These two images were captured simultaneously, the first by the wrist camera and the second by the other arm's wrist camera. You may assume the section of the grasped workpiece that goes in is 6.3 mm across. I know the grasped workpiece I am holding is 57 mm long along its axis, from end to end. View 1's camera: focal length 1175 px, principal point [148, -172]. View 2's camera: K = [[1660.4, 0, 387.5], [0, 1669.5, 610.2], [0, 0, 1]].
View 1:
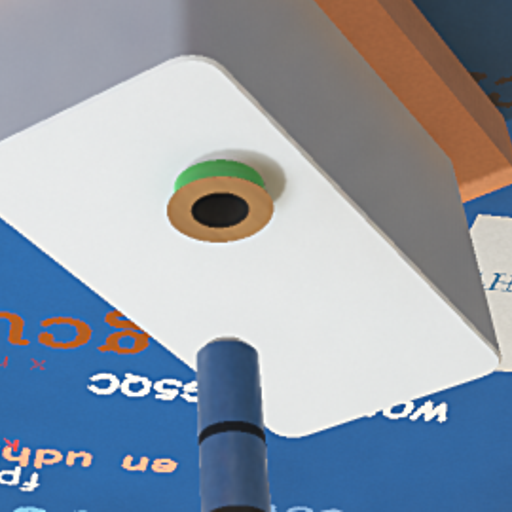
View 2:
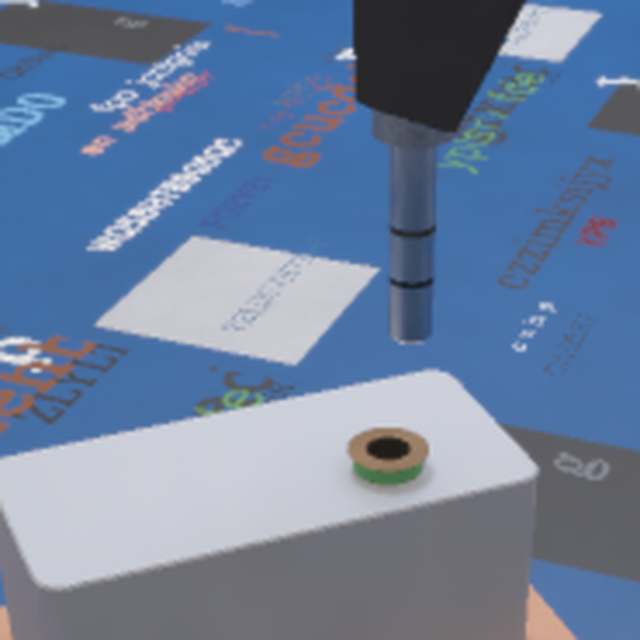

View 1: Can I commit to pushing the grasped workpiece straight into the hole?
No. Move the grasped workpiece 2.9 mm away from the camera. Then guide it straight in.
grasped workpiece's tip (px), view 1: [226, 348]
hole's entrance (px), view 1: [220, 210]
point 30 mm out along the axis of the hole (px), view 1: [235, 478]
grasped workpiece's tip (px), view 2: [410, 337]
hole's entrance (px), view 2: [388, 448]
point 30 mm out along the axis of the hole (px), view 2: [390, 262]
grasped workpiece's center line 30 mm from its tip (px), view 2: [414, 132]
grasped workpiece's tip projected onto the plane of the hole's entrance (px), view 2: [407, 449]
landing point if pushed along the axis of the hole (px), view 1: [218, 194]
